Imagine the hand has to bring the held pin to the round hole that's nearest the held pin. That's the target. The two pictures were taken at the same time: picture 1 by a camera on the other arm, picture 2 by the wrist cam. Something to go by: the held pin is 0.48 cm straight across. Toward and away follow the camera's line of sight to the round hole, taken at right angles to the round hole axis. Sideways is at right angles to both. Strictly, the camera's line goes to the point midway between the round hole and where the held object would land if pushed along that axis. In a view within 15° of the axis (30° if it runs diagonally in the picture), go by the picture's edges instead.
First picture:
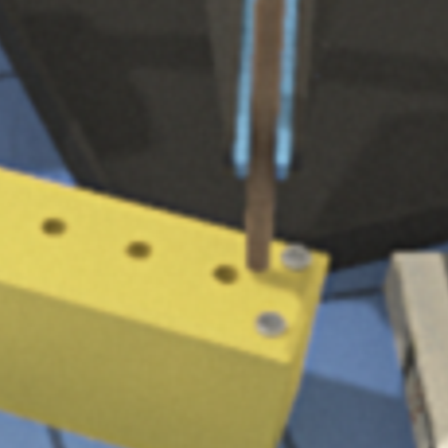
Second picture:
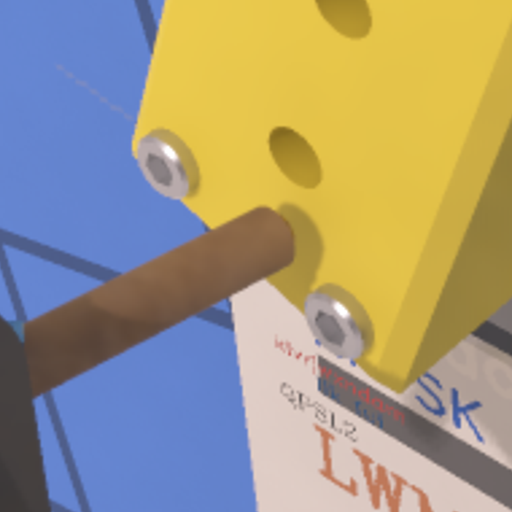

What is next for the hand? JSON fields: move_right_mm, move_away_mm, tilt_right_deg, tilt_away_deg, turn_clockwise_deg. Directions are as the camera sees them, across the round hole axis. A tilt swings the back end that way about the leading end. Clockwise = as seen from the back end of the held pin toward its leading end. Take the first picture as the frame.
{"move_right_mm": -5.4, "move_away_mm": -1.1, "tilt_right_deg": 5, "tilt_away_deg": 7, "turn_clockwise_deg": 0}
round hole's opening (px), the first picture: x=226, y=274
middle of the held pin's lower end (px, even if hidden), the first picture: x=257, y=265
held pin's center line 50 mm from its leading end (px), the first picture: x=267, y=63
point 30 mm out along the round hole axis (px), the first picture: x=246, y=149
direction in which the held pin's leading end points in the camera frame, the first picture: [0.09, 0.54, 0.84]
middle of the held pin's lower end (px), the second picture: x=281, y=231
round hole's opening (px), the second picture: x=295, y=157
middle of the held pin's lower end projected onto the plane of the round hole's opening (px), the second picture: x=301, y=216
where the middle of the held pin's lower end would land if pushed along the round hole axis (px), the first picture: x=255, y=274
